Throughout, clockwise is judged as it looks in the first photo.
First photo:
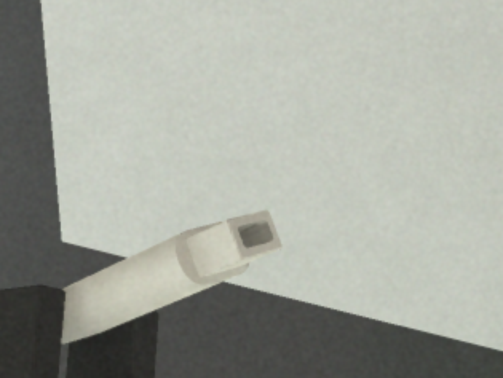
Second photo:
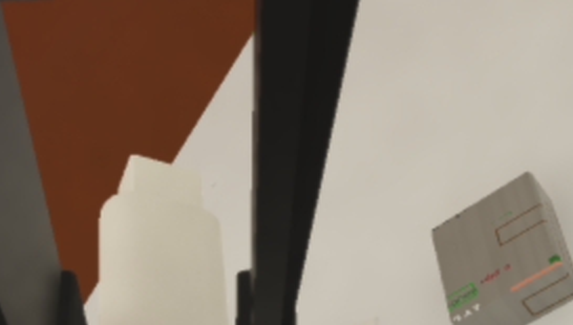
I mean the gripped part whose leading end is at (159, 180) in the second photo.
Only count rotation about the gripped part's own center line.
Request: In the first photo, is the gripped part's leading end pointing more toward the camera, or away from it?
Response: toward
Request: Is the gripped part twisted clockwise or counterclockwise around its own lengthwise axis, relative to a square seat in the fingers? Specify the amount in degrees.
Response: counterclockwise, 21 degrees
